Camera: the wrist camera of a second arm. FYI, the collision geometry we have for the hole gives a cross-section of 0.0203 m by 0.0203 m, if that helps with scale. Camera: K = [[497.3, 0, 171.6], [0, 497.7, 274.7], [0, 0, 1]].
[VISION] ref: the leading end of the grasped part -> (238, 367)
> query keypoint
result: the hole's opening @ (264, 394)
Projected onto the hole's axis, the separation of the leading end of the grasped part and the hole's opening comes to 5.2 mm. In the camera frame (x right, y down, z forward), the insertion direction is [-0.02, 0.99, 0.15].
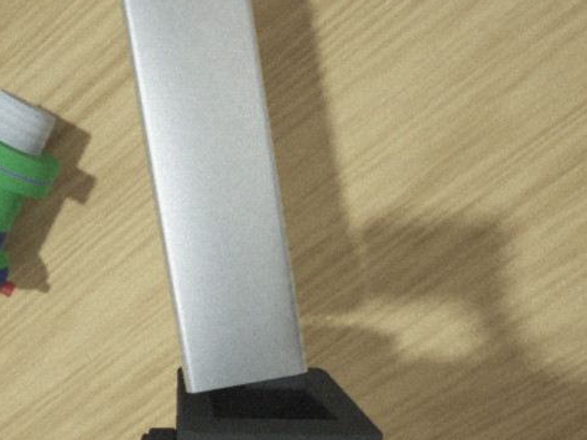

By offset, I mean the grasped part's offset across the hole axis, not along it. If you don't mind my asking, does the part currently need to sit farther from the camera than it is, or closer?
farther
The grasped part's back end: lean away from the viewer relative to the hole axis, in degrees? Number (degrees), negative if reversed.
2.6
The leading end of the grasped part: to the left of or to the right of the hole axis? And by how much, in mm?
4.9 mm left
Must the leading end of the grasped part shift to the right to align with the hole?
yes
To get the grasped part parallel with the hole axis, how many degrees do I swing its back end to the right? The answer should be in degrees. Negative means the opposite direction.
11.5
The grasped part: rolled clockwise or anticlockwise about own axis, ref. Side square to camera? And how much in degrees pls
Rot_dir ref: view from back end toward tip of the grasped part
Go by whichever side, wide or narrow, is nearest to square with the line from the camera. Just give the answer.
6.7° anticlockwise
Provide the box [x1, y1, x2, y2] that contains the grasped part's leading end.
[181, 345, 310, 393]
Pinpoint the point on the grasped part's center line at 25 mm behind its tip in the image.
(216, 229)
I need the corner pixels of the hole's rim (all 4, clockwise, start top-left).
(204, 374), (305, 375), (339, 420), (214, 418)
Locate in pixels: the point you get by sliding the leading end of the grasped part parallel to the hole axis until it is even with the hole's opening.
(237, 394)
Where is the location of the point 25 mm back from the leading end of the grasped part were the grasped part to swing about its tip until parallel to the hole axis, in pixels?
(244, 227)
